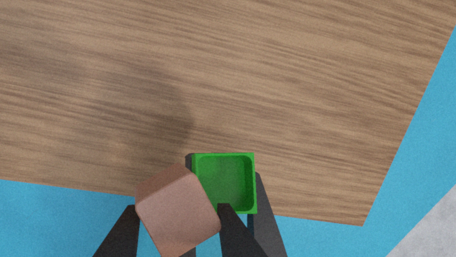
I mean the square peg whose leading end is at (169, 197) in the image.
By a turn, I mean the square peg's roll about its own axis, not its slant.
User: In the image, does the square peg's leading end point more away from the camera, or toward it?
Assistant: Away
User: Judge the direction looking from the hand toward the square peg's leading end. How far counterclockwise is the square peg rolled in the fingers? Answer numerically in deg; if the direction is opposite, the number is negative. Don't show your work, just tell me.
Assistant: 27.6
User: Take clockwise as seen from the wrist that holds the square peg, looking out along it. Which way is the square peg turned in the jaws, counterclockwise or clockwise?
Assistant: Counterclockwise
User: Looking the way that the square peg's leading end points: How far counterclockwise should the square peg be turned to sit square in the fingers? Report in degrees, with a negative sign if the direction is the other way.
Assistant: -27.6
